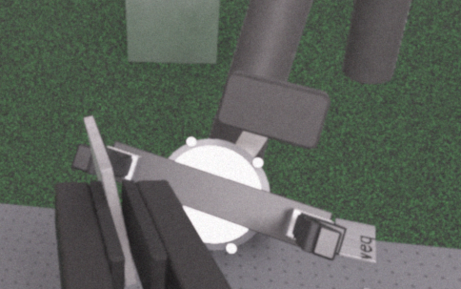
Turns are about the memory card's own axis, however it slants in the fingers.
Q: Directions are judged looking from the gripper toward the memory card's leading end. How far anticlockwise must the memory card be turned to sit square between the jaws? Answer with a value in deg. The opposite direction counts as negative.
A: -12.6
